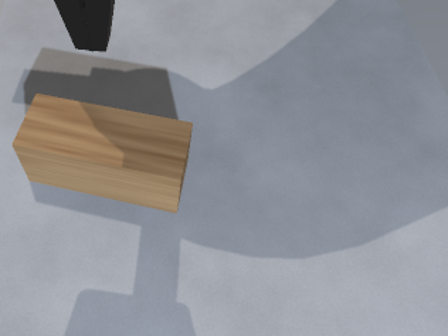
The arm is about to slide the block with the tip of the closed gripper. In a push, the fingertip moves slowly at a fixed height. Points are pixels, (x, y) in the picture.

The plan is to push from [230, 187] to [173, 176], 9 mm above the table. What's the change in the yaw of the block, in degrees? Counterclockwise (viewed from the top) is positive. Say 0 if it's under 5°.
0
